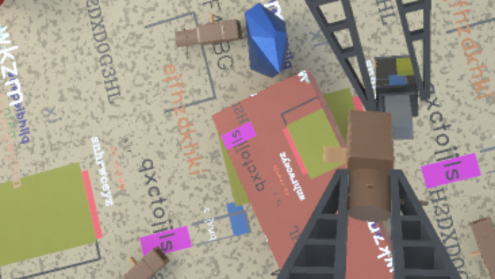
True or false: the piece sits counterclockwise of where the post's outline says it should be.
False.
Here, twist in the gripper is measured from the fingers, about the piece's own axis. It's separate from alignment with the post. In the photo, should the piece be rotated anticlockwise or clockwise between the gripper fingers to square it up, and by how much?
It should be rotated 4° anticlockwise between the fingers.
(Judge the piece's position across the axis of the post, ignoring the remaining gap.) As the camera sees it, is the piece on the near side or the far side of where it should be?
the near side
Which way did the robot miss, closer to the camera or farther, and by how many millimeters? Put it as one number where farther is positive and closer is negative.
-2.8 mm
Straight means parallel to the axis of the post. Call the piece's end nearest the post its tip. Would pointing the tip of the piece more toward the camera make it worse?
Yes
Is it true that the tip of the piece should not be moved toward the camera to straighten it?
Yes
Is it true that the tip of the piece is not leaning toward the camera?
No
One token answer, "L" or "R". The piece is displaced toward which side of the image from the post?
L
